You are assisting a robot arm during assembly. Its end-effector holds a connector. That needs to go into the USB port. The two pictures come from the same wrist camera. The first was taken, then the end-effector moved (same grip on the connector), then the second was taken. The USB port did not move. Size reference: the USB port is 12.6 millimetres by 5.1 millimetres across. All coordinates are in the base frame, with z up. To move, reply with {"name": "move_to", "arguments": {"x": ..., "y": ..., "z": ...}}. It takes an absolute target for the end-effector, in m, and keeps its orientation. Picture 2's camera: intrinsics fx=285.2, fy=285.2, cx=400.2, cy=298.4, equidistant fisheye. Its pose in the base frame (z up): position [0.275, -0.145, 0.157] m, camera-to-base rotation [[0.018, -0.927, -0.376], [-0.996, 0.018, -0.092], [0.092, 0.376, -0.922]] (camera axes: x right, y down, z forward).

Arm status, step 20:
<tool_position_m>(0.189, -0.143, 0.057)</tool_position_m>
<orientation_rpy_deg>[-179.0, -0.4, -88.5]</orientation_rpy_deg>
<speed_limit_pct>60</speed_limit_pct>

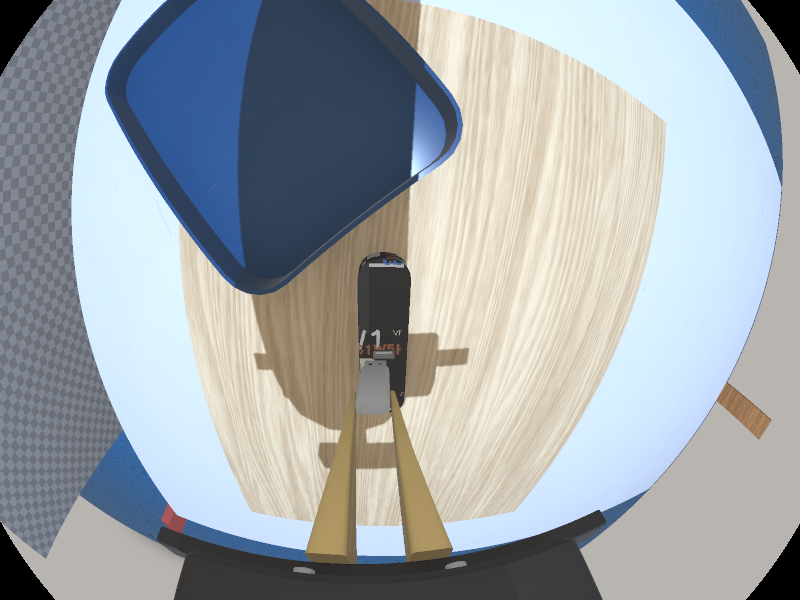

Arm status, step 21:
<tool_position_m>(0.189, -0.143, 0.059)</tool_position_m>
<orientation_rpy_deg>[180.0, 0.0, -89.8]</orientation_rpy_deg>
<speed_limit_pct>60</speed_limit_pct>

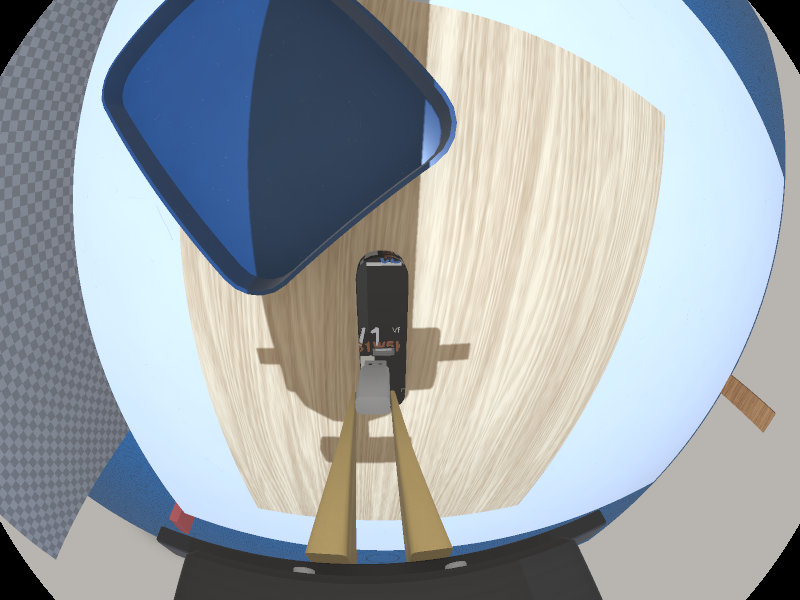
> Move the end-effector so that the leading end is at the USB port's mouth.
{"name": "move_to", "arguments": {"x": 0.192, "y": -0.148, "z": 0.051}}

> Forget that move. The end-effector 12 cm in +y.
{"name": "move_to", "arguments": {"x": 0.189, "y": -0.023, "z": 0.059}}

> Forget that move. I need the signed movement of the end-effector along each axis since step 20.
(0.000, 0.000, 0.002)
